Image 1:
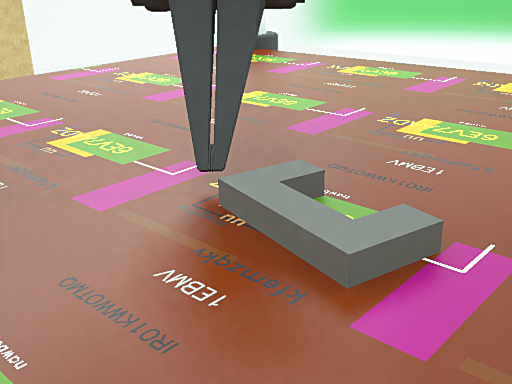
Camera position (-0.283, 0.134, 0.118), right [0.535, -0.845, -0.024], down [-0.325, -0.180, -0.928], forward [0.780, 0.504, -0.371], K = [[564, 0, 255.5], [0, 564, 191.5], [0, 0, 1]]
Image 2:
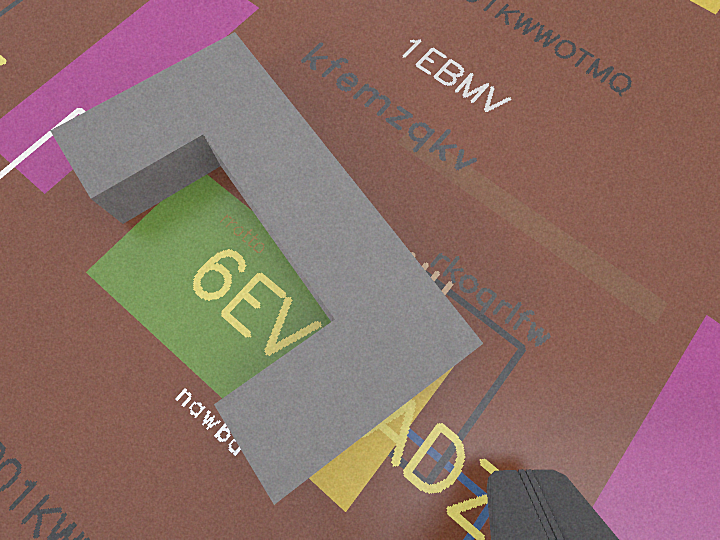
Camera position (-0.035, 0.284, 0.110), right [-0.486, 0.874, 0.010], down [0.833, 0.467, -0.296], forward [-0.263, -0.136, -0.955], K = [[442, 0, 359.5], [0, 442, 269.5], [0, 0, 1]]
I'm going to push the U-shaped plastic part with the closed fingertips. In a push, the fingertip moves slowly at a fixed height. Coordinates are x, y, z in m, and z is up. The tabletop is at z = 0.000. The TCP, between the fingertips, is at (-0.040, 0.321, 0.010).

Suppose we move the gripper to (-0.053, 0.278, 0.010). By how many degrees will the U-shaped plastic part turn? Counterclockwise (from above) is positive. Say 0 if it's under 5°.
0

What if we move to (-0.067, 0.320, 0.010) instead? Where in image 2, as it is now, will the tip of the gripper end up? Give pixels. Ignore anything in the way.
(564, 358)

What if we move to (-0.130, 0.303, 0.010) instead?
(589, 119)
